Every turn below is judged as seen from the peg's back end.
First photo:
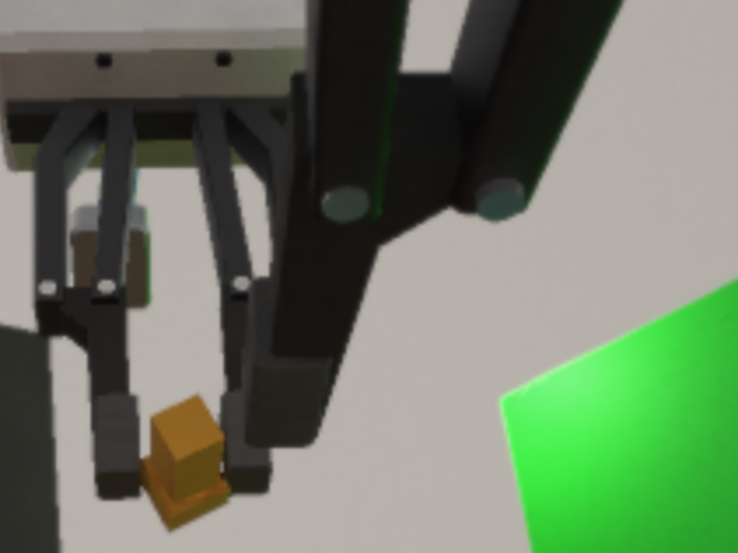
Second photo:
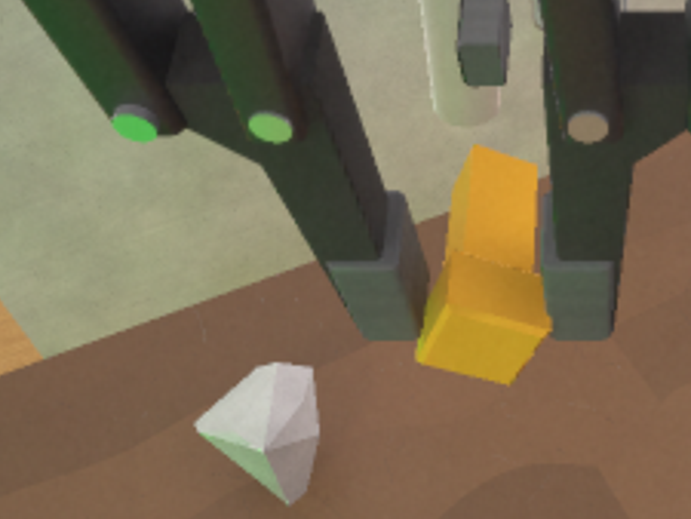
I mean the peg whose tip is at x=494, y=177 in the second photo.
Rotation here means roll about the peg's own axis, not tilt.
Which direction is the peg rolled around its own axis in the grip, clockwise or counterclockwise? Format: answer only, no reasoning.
Clockwise
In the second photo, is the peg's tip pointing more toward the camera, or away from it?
Away
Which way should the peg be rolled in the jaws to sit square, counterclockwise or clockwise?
Counterclockwise
